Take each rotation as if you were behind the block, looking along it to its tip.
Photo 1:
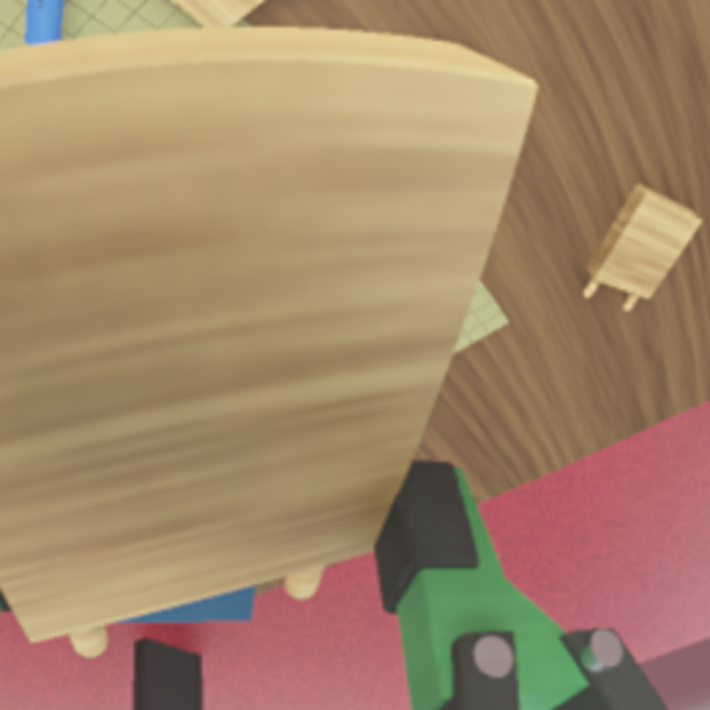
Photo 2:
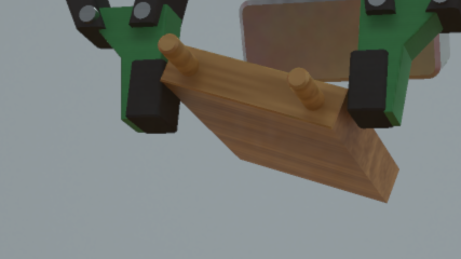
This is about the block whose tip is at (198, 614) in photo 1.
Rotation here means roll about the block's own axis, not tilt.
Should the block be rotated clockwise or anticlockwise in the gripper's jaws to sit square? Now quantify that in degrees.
Clockwise, 17°
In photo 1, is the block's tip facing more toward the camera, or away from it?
Away
